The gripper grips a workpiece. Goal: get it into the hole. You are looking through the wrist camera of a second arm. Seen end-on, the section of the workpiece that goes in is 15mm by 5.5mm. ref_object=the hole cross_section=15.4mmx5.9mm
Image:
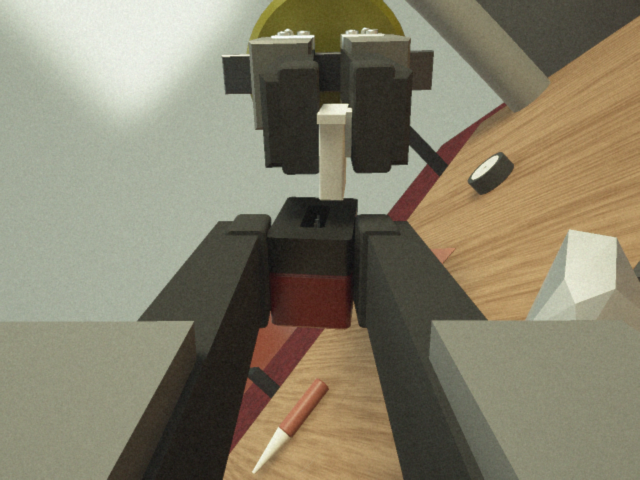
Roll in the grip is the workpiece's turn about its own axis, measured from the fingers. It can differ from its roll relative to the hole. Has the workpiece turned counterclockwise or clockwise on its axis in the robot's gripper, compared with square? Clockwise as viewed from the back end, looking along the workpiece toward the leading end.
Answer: clockwise
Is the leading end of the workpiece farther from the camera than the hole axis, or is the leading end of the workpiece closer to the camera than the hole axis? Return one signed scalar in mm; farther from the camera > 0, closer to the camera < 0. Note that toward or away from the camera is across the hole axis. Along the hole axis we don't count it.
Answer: 0
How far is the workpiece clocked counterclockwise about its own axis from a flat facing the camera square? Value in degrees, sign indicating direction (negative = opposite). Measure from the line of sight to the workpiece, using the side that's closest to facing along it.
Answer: -4
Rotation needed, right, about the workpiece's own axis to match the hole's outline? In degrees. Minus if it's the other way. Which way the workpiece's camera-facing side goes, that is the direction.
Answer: -2
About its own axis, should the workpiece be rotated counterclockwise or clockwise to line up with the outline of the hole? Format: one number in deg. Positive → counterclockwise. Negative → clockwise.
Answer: -2
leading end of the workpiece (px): x=333, y=191
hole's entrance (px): x=316, y=215
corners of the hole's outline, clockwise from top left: x=308, y=205, x=331, y=205, x=324, y=227, x=299, y=227
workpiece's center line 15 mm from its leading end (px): x=333, y=129
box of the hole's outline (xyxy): [299, 205, 331, 227]
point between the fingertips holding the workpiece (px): x=336, y=122
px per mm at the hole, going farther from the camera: 1.4
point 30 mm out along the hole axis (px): x=313, y=90
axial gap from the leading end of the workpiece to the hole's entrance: 6 mm
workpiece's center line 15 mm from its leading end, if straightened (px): x=333, y=129
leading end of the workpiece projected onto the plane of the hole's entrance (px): x=333, y=215
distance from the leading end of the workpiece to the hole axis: 4 mm
